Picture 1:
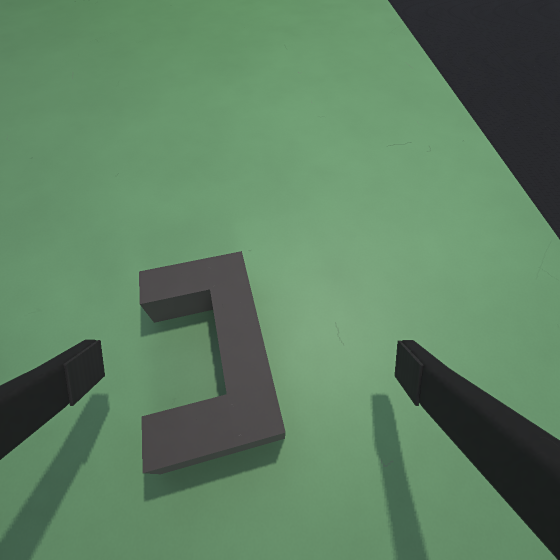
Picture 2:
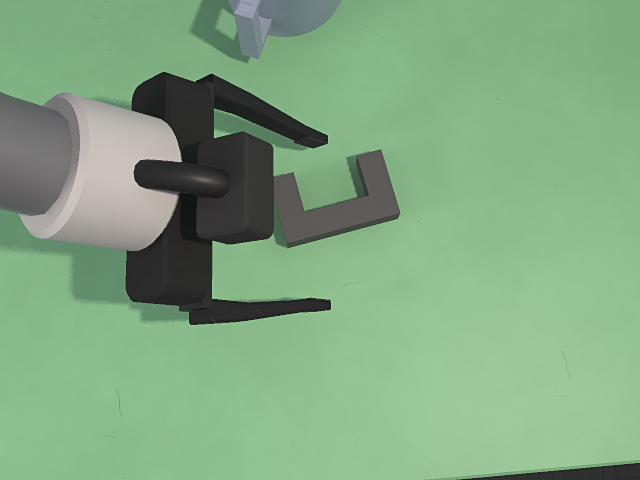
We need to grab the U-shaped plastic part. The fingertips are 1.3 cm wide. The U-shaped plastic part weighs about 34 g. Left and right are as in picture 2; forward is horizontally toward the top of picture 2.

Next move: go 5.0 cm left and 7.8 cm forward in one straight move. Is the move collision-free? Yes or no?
No
